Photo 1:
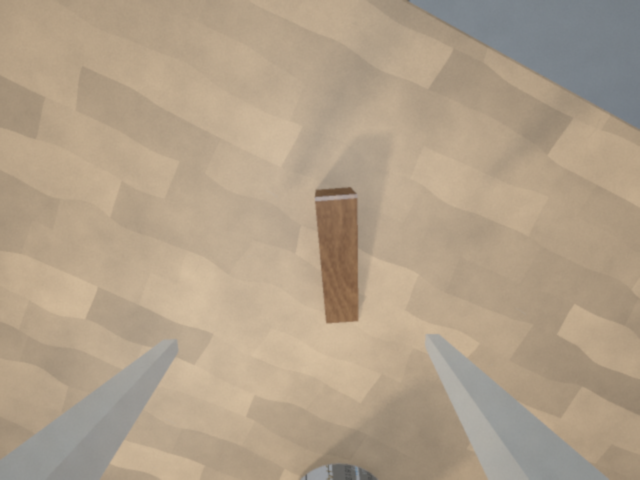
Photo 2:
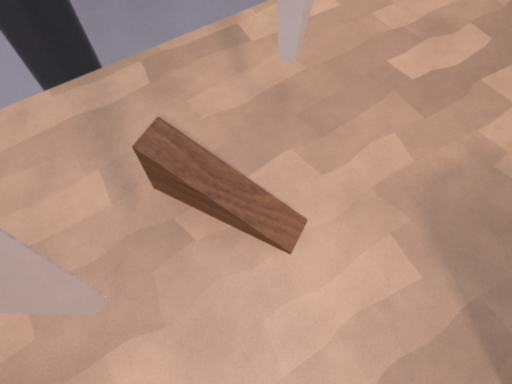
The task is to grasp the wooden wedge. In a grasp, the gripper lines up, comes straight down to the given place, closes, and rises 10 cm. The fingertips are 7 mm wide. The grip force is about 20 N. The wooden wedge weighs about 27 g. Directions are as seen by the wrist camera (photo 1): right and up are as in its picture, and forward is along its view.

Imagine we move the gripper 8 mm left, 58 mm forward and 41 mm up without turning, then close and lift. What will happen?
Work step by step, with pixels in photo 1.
Open fingertips: [202, 249] and [383, 245]
Their height above the table: 18 mm
Way in: clear.
The fingers overlap it by 12 mm from their tips.
Width at the pads: 22 mm
Once gripped, the pads press on it head-on.
Weight: about 27 g
Center of mass: [337, 243], 1 mm horizontally from the middle of where it's gripped
The pads can hold that.
Answer: It's held firmly, and lifts cleanly.
